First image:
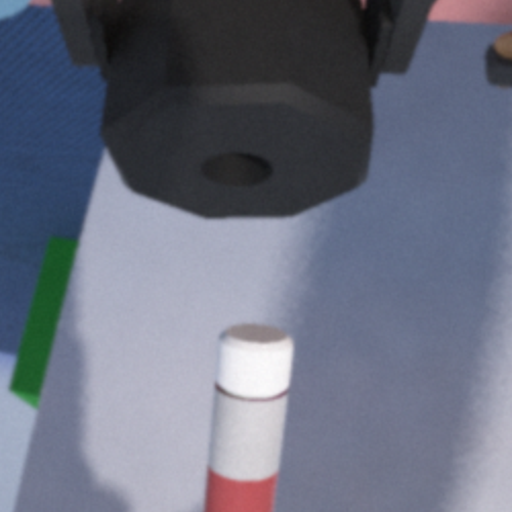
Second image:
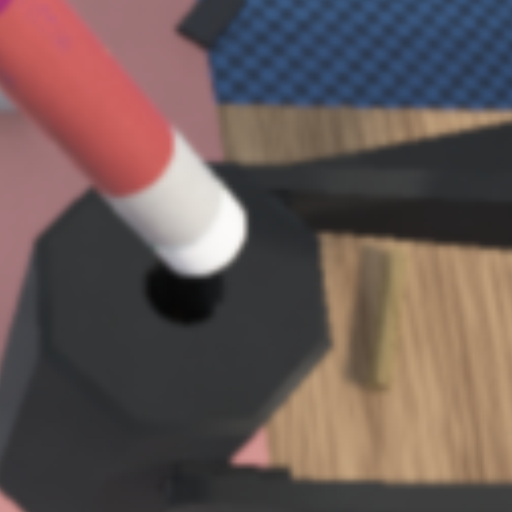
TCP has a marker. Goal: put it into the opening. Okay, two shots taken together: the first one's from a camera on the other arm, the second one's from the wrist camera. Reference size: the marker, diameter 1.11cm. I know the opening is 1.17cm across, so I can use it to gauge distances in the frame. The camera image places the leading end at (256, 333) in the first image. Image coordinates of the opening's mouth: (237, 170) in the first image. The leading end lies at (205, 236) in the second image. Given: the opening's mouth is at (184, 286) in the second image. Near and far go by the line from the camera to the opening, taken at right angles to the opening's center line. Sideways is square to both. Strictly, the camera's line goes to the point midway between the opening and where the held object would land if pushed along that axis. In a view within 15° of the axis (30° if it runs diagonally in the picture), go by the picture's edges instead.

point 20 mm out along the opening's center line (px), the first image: (233, 288)
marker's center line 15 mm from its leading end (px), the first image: (247, 422)
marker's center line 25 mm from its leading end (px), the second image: (120, 142)
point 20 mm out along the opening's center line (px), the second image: (214, 231)
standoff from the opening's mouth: 26.2 mm
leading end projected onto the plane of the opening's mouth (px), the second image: (166, 309)
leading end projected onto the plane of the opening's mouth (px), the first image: (258, 178)
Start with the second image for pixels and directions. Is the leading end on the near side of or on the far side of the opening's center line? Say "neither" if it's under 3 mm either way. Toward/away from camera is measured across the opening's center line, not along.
near side
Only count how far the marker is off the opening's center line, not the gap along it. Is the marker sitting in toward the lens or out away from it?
in
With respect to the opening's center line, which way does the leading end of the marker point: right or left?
right
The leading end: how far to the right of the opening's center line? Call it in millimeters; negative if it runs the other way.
-0.7
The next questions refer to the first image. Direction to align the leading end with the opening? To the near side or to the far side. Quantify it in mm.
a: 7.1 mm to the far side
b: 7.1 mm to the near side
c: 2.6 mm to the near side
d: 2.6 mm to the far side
c
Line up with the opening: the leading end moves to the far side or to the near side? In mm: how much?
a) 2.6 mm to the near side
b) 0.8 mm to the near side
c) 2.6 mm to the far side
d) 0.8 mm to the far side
a
